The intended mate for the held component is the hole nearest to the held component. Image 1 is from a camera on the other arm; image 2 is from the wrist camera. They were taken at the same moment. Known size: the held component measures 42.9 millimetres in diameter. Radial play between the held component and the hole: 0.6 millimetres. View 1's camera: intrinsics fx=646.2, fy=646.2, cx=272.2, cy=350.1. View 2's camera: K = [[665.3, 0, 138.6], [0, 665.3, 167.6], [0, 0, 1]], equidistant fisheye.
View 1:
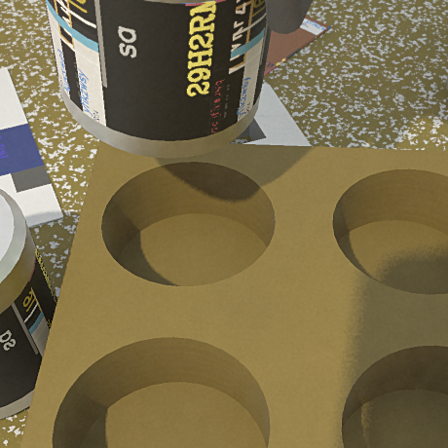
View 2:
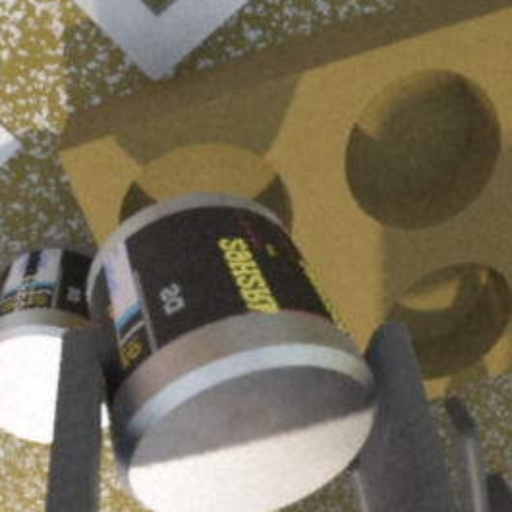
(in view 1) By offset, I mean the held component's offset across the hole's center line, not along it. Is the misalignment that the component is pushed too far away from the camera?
Yes
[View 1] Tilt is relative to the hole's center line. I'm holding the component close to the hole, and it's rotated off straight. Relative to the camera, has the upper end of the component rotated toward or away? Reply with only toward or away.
toward
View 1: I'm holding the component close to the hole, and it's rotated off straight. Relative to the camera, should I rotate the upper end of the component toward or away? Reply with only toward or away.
away
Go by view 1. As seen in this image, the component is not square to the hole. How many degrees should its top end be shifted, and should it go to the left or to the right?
6 degrees, to the left
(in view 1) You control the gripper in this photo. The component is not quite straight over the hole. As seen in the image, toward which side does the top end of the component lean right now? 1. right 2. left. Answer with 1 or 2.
1
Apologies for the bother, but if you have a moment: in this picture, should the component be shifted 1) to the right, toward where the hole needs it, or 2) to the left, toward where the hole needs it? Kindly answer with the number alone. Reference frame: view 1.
1
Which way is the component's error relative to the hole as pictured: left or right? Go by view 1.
Left
